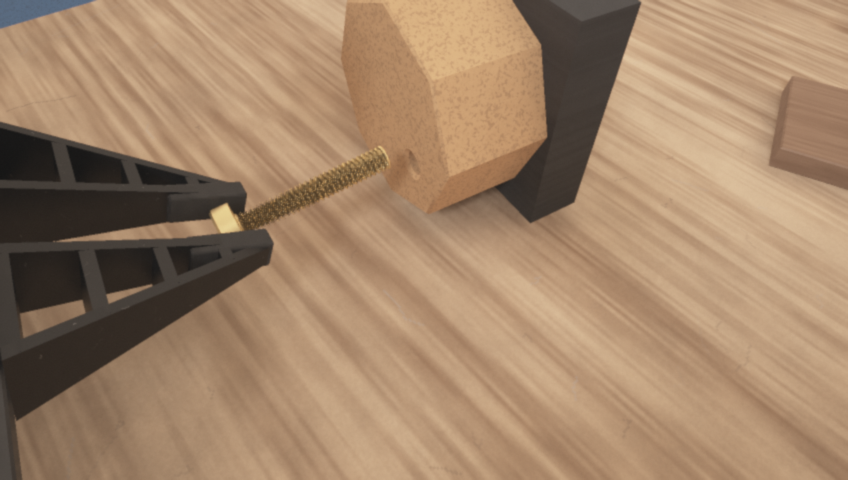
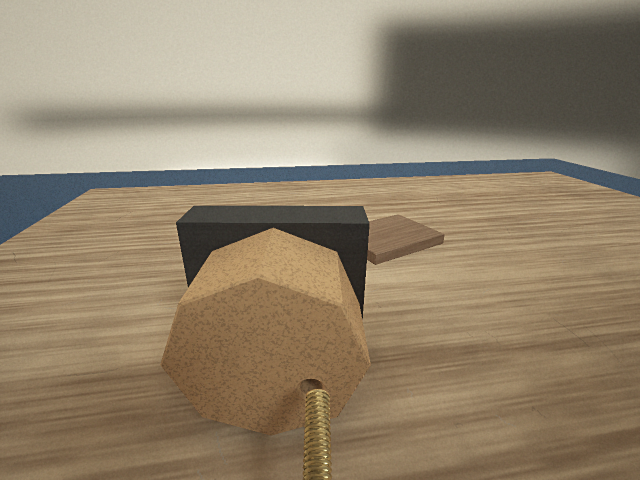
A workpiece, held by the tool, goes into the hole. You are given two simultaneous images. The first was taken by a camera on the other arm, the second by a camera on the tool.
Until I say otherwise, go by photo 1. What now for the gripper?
Tilt the workpiece's tail end 5° toward the top of the picture and 5° to the near side, pivoting on its tip. Move the workpiece 5 mm toward the bottom of the picture and 9 mm to the far side. Then guide it straight in.
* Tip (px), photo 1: [384, 156]
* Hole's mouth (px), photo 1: [411, 164]
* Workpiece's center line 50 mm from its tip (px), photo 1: [234, 229]
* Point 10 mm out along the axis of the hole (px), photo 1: [385, 174]
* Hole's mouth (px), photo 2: [311, 389]
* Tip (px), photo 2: [317, 395]
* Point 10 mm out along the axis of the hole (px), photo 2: [310, 414]
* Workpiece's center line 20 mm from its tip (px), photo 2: [317, 463]
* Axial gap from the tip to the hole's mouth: 11 mm
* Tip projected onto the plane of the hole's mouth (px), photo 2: [317, 369]
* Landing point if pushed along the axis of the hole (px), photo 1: [415, 145]
